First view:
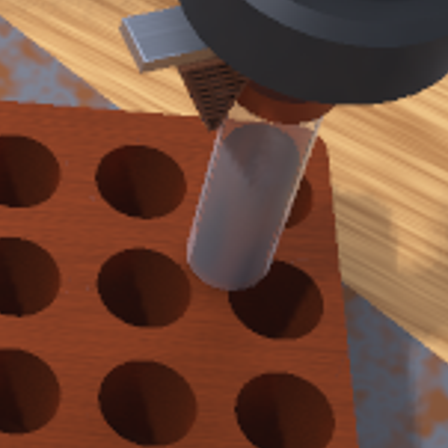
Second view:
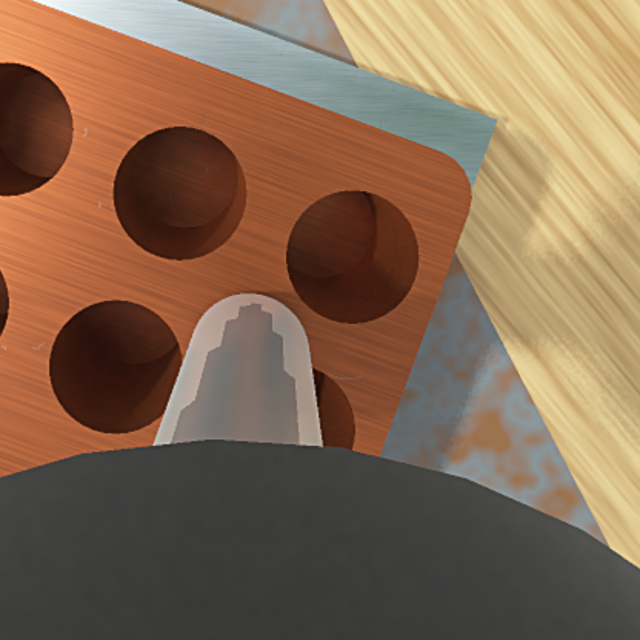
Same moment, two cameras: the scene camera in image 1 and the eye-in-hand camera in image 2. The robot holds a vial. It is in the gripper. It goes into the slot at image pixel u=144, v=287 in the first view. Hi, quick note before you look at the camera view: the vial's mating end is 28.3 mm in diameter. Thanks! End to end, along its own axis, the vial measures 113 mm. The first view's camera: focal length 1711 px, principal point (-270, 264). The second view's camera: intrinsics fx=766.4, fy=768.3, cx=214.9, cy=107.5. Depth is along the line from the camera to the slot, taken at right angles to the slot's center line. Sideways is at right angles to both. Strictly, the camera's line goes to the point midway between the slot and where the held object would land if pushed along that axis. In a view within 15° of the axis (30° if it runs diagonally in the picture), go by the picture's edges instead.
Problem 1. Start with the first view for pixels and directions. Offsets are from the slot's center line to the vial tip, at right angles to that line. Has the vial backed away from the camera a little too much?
Yes
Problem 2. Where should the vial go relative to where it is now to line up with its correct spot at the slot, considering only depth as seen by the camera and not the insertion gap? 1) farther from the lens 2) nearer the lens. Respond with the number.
2
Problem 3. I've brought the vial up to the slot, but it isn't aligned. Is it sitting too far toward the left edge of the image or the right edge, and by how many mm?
The right edge, 21.5 mm
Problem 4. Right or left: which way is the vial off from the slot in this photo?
It's off to the right.
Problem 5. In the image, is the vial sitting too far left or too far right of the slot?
Right
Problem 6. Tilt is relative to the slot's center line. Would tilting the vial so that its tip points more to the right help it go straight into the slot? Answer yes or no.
no
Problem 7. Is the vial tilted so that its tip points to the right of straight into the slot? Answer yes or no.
yes
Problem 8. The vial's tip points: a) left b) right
b
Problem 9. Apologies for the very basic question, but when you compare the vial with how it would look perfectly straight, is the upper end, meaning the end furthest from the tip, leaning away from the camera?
No
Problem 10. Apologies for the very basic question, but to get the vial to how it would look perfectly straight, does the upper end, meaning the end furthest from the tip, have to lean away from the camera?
Yes
